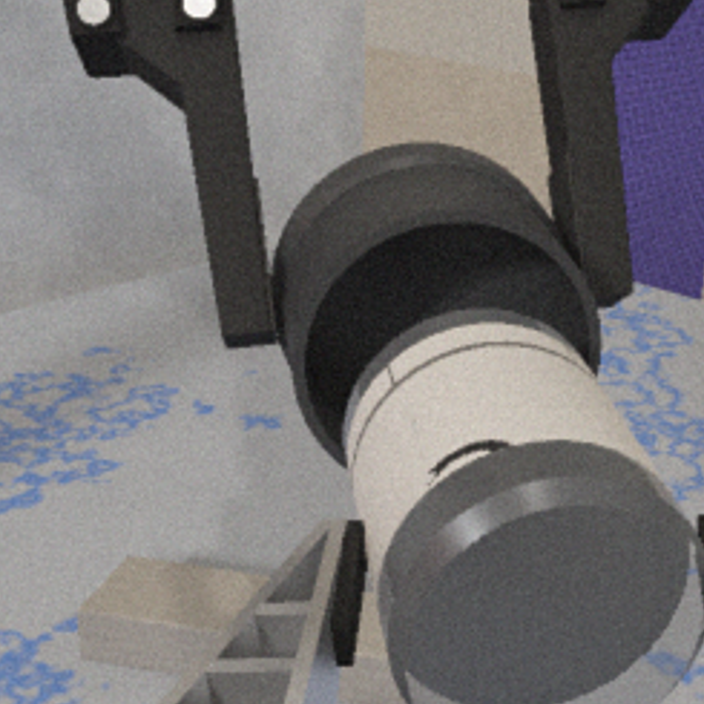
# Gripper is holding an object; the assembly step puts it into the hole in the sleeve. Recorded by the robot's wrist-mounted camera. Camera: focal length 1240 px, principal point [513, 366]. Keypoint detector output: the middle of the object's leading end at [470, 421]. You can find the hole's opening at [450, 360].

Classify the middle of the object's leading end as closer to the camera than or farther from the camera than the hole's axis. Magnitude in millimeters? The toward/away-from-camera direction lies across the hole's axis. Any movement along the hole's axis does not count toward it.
2 mm farther

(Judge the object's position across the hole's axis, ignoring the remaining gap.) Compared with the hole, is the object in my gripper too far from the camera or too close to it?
It's too far from the camera.
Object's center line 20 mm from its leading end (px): [502, 498]
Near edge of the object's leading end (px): [430, 327]
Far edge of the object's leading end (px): [507, 508]
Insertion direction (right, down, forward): [-0.22, -0.41, 0.89]
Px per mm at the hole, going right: 7.0
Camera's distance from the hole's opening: 17.7 cm
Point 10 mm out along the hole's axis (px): [463, 390]
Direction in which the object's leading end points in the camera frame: [-0.22, -0.41, 0.88]
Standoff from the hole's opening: 15 mm
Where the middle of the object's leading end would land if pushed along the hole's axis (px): [450, 374]
